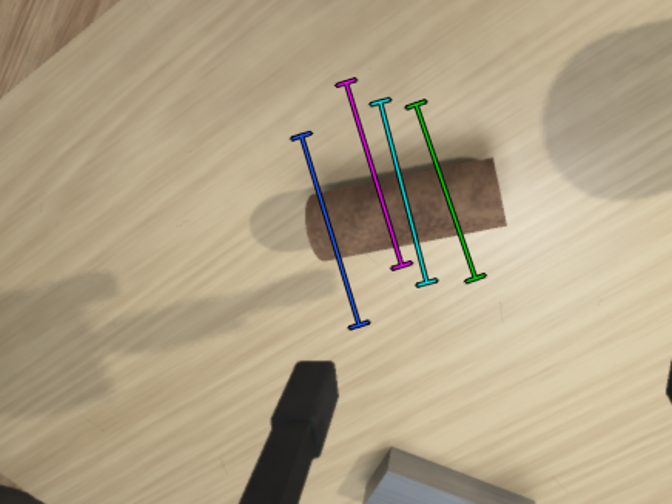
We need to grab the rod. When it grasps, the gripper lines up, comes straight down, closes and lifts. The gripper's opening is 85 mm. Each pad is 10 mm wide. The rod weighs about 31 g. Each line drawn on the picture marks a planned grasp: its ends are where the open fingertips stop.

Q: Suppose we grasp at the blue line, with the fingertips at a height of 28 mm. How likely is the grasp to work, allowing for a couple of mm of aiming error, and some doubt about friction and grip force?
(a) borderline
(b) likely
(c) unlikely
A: c
